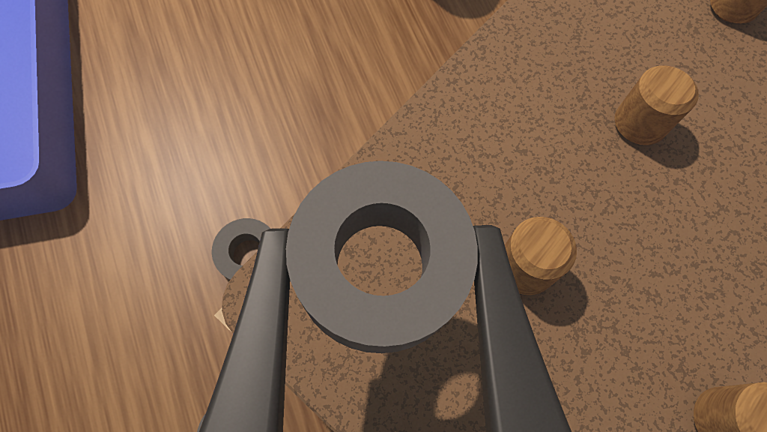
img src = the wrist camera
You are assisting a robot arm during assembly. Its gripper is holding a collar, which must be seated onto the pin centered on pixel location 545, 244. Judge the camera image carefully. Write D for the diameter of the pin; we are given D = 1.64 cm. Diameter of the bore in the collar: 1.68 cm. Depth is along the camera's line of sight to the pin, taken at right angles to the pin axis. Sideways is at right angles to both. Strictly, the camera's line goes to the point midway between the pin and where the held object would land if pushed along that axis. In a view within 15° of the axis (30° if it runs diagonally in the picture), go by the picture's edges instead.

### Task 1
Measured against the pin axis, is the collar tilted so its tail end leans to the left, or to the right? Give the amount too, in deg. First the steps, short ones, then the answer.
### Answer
Leading end at (379, 266)
10 mm back along its center line: (381, 252)
If it were straight, that would be at (379, 251)
The difference has a component of 2.8 px to the right
At about 5.48 px/mm, that's 2.8 / 5.48 = 0.5 mm
Its tail end leans asin(0.5 / 10) = 3° that way, so its leading end points to the left
So: right, 3°

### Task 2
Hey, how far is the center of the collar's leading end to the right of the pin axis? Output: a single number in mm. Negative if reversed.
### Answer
-29.6

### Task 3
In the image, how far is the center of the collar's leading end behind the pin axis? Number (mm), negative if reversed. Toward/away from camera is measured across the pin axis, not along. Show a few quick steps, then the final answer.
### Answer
Leading end at (379, 266), pin at (545, 244)
Gap along the axis ≈ 22.0 mm
Pushed straight on, it lands at (380, 291)
Its miss has a component of 118.5 px toward the viewer
Scale that way ≈ 3.95 px/mm
Offset = 118.5 / 3.95 = 30.0 mm
So: -30.0

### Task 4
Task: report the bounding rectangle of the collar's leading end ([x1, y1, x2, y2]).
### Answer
[295, 188, 463, 353]

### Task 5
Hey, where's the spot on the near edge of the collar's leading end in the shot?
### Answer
(336, 341)

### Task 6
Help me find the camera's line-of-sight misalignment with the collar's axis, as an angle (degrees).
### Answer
14°

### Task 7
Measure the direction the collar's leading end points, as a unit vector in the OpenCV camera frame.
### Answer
[-0.04, 0.34, 0.94]
